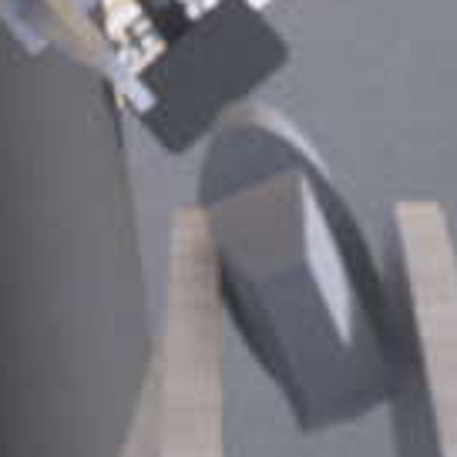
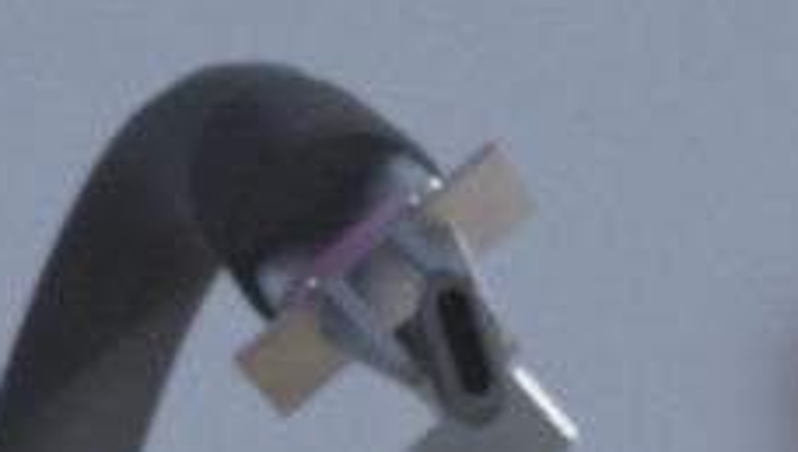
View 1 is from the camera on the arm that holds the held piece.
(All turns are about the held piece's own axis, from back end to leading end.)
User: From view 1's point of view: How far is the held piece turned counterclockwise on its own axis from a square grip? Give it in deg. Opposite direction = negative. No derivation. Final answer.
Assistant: 22

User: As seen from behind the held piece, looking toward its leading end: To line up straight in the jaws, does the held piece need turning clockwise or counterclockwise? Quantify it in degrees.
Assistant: Clockwise, 22°
